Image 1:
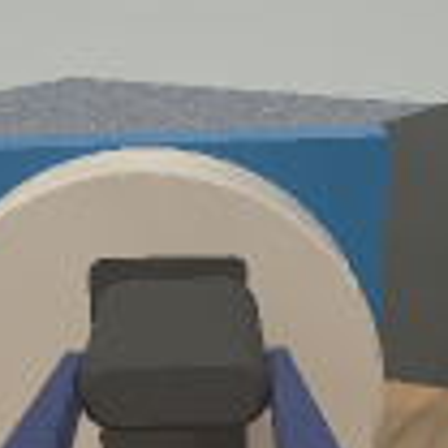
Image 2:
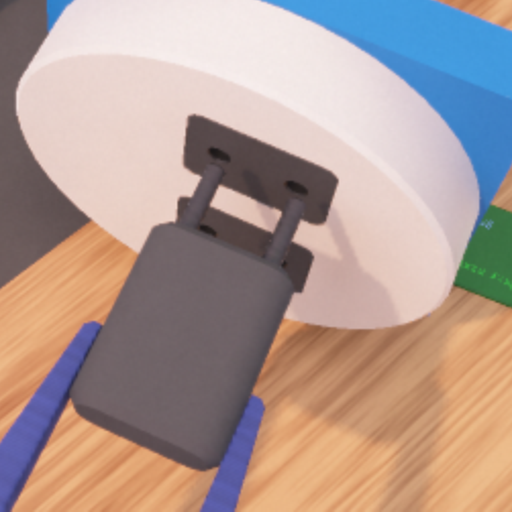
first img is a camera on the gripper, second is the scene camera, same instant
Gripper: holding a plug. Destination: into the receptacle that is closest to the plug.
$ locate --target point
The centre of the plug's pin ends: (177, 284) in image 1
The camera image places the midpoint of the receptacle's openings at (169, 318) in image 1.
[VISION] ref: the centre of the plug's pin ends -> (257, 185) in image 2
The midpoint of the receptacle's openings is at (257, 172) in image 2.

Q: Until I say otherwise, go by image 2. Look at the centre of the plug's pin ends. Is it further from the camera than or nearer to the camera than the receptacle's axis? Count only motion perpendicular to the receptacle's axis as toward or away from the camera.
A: nearer
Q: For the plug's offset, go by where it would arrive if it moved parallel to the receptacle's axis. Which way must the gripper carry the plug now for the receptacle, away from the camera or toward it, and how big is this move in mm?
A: Away from the camera, 11.0 mm.
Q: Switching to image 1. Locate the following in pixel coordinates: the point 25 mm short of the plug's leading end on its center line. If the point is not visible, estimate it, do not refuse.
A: (176, 323)
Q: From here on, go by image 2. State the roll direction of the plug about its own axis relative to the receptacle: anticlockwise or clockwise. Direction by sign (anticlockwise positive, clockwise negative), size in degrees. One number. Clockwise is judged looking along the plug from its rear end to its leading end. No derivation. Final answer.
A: 0
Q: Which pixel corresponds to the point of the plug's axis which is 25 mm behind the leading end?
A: (211, 283)
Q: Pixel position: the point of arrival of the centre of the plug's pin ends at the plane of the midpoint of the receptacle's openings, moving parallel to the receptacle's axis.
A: (271, 153)
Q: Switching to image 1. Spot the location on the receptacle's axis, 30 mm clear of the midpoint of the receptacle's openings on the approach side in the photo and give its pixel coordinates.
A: (165, 368)
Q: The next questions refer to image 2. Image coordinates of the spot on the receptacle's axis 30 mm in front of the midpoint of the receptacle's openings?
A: (202, 284)
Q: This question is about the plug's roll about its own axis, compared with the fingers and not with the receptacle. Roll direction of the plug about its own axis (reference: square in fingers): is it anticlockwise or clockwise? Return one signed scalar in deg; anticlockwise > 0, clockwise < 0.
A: 0
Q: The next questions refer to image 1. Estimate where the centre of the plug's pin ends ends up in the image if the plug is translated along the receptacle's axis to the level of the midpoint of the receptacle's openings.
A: (178, 272)
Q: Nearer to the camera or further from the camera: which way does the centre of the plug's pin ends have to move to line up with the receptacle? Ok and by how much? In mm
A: 11.0 mm further
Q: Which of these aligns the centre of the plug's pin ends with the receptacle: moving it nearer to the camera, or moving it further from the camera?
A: further
